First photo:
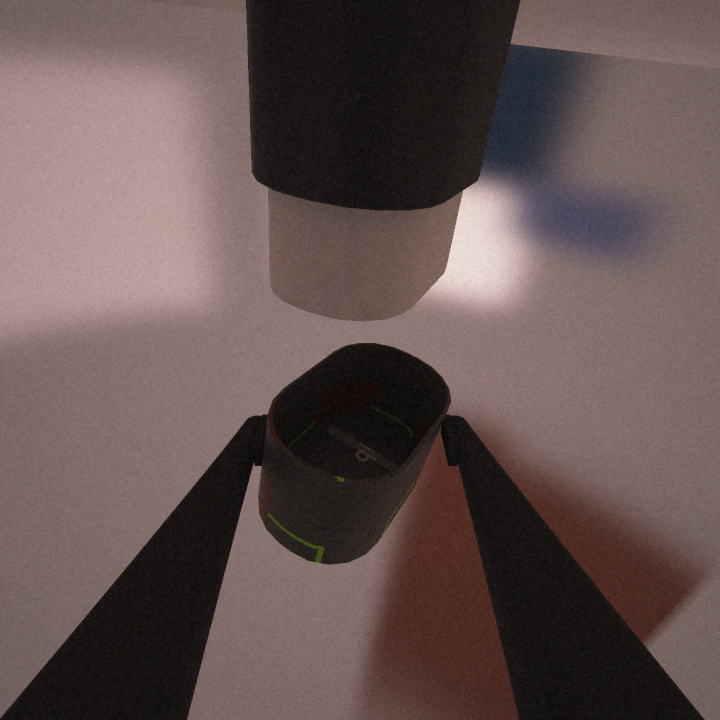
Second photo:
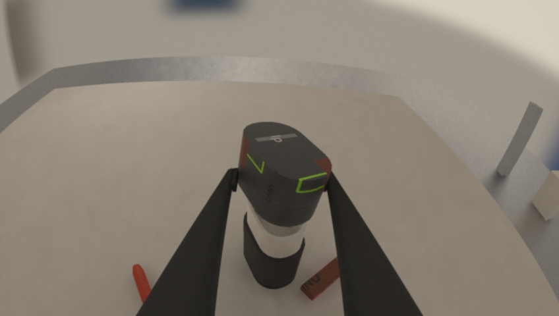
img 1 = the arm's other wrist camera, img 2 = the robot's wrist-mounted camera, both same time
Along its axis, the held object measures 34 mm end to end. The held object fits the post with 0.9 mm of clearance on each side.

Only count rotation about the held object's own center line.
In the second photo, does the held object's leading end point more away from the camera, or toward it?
Away
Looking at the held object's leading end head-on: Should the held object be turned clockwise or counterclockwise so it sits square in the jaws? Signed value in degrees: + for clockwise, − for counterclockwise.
-31
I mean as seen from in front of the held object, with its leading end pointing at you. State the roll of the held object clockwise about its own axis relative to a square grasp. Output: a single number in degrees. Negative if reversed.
31
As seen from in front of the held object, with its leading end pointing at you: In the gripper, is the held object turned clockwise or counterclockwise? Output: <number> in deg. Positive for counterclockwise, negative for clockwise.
-31
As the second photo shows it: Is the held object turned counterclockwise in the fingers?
Yes
